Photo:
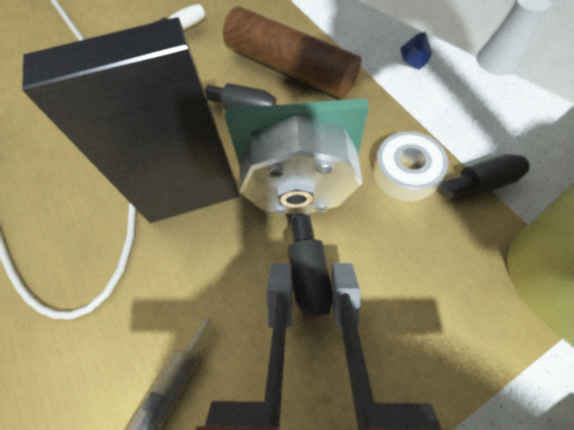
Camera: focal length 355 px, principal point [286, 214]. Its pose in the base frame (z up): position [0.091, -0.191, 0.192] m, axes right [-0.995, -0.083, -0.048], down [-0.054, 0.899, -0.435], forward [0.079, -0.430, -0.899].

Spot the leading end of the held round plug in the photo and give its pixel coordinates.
[299, 216]
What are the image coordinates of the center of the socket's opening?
[296, 199]
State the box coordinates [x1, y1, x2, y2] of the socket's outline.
[285, 194, 307, 204]
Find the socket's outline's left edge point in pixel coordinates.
[285, 200]
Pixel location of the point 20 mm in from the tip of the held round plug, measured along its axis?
[307, 259]
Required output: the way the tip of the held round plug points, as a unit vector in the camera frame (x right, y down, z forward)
[-0.14, -0.91, 0.39]
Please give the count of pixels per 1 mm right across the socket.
2.2
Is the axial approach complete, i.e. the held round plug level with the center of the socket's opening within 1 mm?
No
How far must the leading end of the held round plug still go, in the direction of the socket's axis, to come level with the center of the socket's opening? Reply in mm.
7.2 mm
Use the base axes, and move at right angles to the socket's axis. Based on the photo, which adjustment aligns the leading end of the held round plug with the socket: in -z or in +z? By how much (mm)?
2.4 mm +z
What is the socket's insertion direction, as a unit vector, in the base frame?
[0.13, -0.99, 0.00]
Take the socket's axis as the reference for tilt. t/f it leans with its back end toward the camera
false
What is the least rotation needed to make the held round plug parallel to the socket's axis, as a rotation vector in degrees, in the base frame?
[3, 0, -5]
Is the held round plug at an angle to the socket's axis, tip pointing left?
Yes
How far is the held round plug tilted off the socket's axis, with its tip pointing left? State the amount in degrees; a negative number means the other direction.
+5
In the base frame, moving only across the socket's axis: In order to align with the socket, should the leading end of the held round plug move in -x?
No
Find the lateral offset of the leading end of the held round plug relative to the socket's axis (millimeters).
2.6
